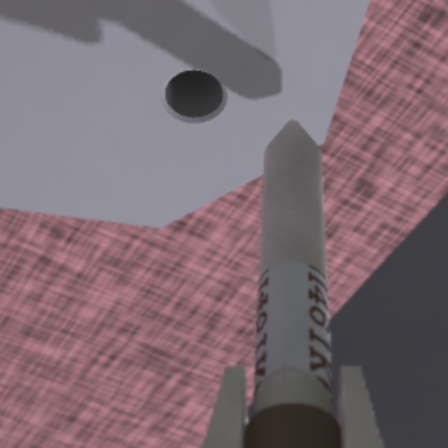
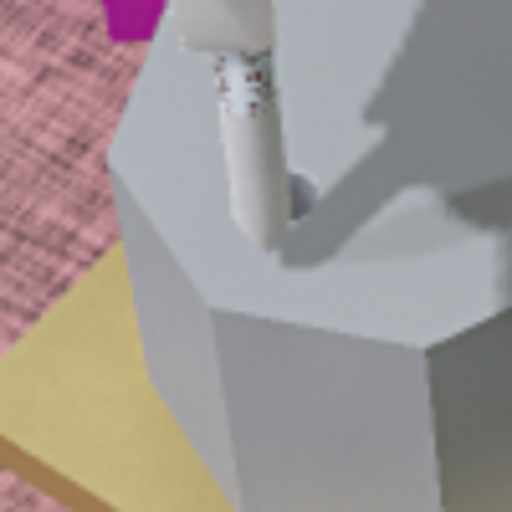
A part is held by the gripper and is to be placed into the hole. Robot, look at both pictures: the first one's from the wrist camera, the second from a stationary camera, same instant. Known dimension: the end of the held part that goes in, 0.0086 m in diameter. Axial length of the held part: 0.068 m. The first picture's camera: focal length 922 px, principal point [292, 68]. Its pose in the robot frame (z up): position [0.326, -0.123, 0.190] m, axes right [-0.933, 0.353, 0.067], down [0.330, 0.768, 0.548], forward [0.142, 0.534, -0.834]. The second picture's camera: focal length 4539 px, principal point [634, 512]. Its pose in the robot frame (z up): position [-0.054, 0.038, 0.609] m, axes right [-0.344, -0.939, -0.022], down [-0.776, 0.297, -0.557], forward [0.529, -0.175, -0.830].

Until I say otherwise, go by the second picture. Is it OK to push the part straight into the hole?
No. Tilt the part's back end 4 degrees nearer to the camera, pivoting on its tip. Move the part 4 mm to the right and 15 mm further from the camera. Then slide it straight in.
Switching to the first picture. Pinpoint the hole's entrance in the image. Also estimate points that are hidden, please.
[194, 96]
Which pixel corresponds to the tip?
[292, 125]
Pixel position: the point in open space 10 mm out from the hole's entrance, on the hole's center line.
[192, 134]
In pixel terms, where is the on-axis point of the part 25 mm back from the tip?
[292, 239]
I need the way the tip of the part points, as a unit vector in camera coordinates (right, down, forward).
[0.00, -0.55, 0.83]
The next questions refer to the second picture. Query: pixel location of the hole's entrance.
[286, 194]
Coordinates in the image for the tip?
[267, 247]
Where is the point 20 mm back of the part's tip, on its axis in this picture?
[255, 156]
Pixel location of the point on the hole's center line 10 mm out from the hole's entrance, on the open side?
[281, 152]
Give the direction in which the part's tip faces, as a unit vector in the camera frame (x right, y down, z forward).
[0.02, 0.61, 0.79]
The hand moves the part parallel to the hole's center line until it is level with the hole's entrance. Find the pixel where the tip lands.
[271, 275]
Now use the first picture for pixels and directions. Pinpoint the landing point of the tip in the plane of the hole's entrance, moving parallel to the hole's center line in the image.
[290, 100]
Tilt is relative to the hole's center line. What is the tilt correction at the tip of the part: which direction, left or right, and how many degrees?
Left, 4°
